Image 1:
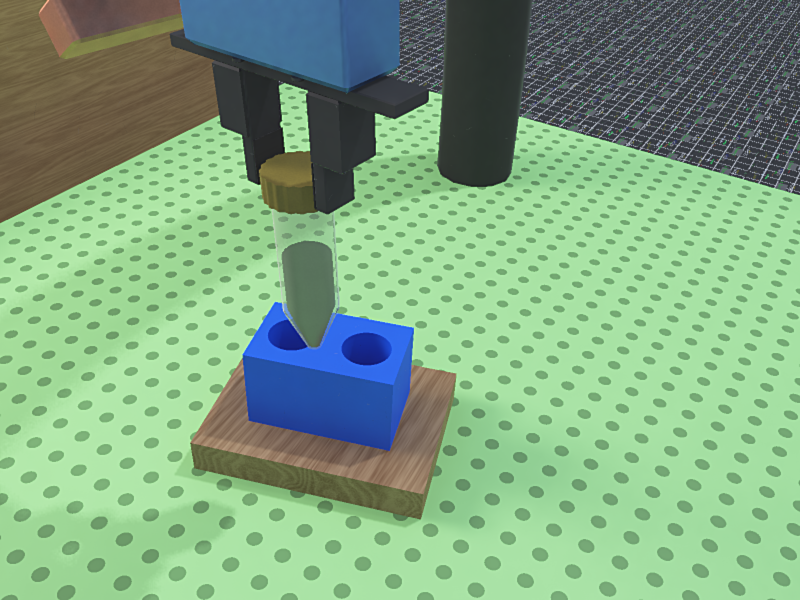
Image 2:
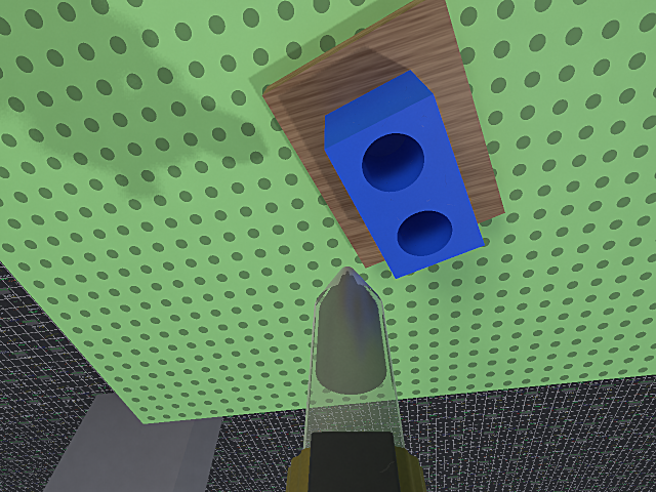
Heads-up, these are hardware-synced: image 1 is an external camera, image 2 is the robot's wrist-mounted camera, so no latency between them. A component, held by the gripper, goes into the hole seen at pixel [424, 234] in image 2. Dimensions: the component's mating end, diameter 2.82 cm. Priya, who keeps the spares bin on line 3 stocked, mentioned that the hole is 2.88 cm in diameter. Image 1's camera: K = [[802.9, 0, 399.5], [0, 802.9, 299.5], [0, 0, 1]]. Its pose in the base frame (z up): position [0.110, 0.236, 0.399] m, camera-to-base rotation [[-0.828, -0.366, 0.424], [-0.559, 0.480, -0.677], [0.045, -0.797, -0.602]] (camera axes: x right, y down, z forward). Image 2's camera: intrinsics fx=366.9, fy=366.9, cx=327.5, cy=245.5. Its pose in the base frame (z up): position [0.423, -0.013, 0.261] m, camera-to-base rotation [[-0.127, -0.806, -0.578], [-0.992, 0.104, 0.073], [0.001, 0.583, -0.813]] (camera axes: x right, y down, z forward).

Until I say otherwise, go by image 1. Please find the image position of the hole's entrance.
[366, 348]
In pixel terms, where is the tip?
[314, 345]
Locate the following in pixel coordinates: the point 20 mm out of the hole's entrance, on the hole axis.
[367, 321]
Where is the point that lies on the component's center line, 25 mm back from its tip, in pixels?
[311, 306]
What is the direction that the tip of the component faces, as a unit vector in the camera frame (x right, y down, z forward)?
[0.00, 0.81, 0.59]
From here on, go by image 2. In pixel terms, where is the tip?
[347, 272]
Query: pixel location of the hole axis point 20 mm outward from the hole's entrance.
[433, 257]
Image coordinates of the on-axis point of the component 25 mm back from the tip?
[348, 309]
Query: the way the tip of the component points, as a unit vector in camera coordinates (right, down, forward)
[0.02, -0.55, 0.84]
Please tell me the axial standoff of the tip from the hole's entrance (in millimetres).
29.1 mm
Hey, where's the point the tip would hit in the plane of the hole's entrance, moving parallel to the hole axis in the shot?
[344, 237]
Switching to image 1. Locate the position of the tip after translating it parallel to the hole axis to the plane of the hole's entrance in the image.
[315, 386]
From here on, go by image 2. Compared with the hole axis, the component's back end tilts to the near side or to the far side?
Near side
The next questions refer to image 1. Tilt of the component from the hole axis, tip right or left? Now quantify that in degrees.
Right, 2.7°
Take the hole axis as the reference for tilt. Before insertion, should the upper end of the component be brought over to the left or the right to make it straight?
right
